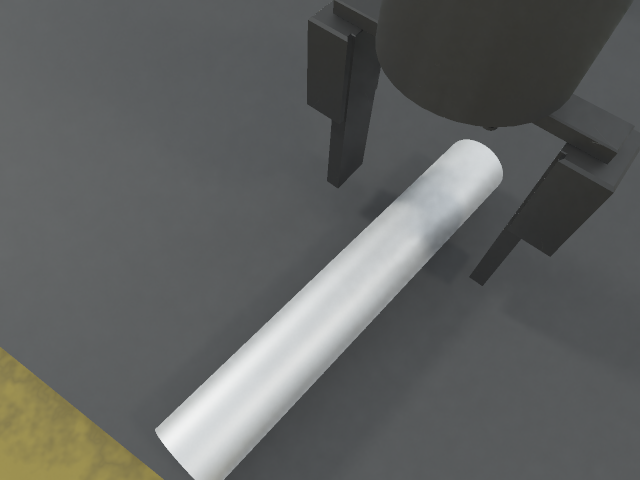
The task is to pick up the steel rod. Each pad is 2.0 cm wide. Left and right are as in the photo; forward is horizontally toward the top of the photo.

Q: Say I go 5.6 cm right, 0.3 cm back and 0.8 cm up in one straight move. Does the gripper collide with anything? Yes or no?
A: Yes
